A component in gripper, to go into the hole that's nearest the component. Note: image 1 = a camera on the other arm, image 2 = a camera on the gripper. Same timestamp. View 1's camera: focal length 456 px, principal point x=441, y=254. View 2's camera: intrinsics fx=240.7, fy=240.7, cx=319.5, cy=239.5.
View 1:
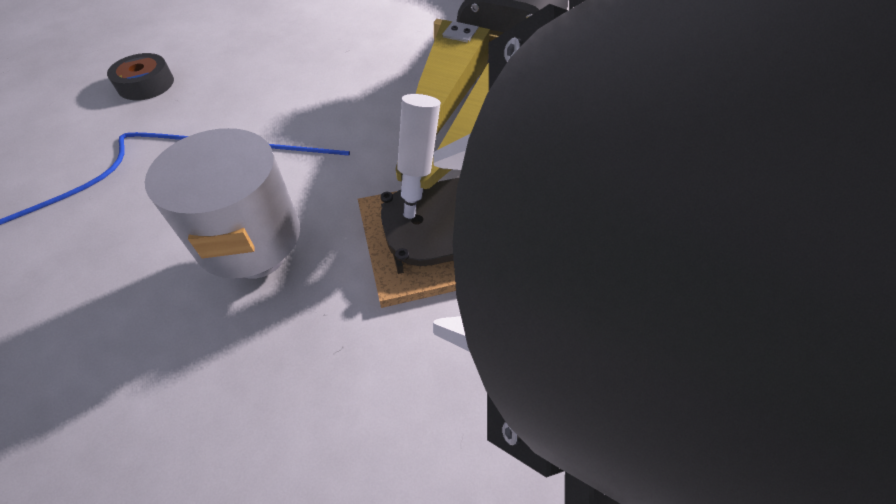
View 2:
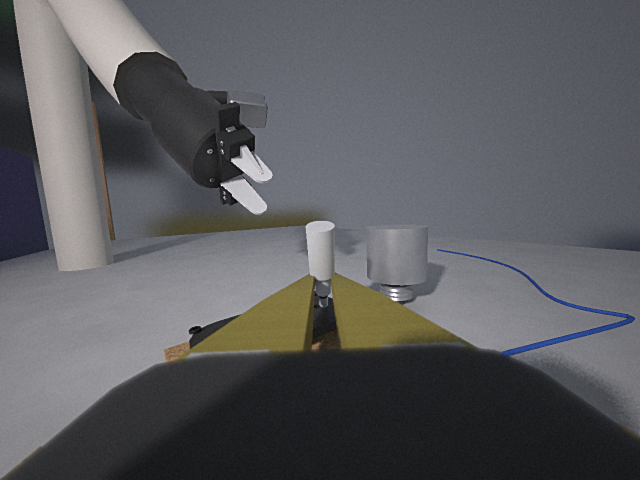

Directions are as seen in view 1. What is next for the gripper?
Swing the component's top 9° left and 17° to the near side, pivoting on its tip. Shift the component 4 mm right and 2 mm to the near side. Then slide it straight in.
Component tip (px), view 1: x=409, y=215
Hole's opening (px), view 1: x=416, y=219
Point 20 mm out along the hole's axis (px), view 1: x=414, y=191
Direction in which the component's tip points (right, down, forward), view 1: [-0.13, 0.80, 0.58]
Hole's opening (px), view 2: x=317, y=306
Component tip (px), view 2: x=323, y=304
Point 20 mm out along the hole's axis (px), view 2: x=316, y=278
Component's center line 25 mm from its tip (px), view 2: x=322, y=274
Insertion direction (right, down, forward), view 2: [0.04, 0.99, 0.12]
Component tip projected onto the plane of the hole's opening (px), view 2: x=323, y=306
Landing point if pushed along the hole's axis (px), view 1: x=409, y=216
